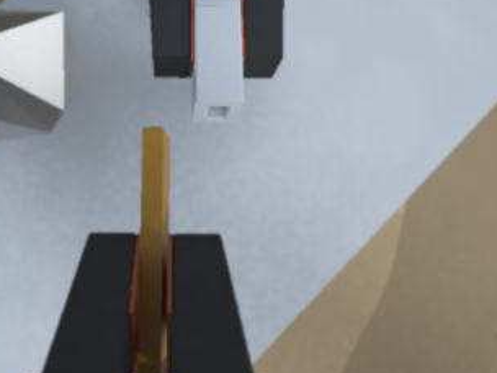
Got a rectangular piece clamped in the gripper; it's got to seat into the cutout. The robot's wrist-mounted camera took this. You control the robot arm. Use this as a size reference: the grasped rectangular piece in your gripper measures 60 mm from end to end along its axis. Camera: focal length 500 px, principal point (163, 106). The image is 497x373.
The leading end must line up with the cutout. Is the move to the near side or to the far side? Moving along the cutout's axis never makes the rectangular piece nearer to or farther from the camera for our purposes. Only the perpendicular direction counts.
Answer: Far side

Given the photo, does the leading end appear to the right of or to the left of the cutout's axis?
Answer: Left

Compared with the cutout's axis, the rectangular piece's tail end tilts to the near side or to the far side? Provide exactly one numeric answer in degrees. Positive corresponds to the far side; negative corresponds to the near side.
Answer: +2

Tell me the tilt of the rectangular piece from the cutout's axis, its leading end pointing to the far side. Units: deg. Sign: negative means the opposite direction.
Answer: -2

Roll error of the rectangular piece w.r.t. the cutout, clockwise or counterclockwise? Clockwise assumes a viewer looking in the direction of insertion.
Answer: Counterclockwise

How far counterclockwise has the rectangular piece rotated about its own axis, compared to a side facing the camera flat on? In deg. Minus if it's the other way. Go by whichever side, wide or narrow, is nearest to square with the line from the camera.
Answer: +9
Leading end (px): (156, 132)
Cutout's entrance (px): (216, 113)
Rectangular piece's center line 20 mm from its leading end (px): (155, 240)
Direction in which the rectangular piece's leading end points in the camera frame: [0.01, -0.96, 0.27]
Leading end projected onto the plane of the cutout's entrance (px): (157, 87)
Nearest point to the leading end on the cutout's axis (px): (217, 152)
